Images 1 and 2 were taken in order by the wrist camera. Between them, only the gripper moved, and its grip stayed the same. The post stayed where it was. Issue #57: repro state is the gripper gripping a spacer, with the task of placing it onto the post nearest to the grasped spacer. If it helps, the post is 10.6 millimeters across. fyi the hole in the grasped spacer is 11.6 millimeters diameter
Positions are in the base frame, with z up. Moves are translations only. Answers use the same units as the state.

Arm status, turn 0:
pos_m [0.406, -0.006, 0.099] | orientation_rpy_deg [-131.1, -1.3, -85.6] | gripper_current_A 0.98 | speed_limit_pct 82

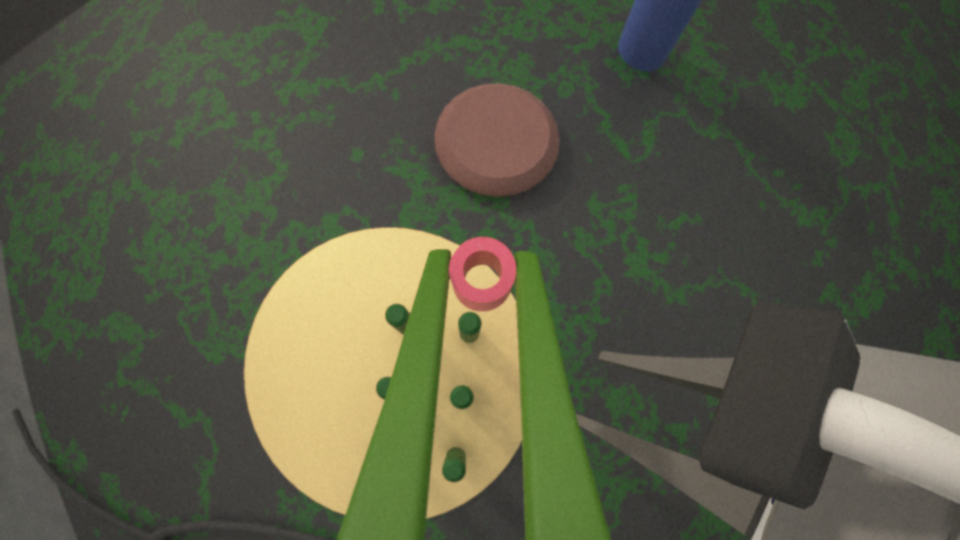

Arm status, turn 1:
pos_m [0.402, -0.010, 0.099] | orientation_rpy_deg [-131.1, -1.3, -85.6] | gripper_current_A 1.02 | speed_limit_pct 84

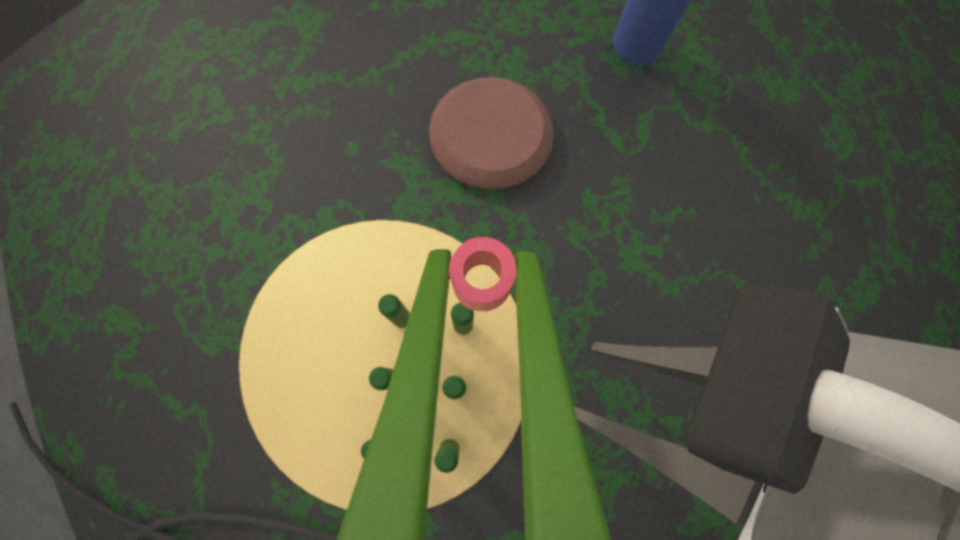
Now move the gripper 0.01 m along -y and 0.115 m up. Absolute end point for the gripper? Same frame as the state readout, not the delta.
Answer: [0.402, -0.020, 0.214]
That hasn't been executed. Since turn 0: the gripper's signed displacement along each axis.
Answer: [-0.004, -0.004, 0.000]
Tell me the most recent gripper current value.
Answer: 1.02 A
